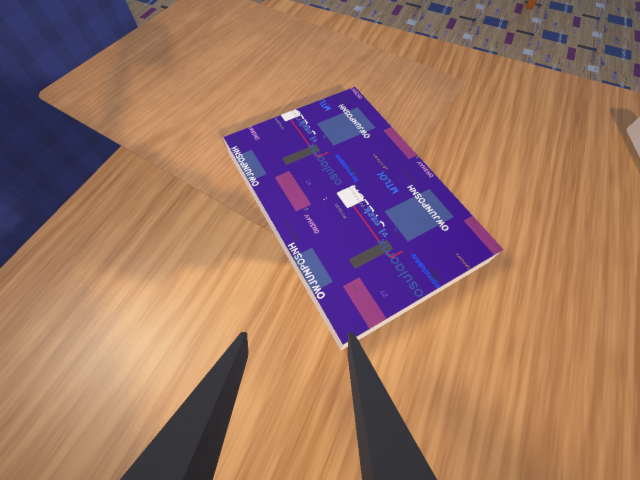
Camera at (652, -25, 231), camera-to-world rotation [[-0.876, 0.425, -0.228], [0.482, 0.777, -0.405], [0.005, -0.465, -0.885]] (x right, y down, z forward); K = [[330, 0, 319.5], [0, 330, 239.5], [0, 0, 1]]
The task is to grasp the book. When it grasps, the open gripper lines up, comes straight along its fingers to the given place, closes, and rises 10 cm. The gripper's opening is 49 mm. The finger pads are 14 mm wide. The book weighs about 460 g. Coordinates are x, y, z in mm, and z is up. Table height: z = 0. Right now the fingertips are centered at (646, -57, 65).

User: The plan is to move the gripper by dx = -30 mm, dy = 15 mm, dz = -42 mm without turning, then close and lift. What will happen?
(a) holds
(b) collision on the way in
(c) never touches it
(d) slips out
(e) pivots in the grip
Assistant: c
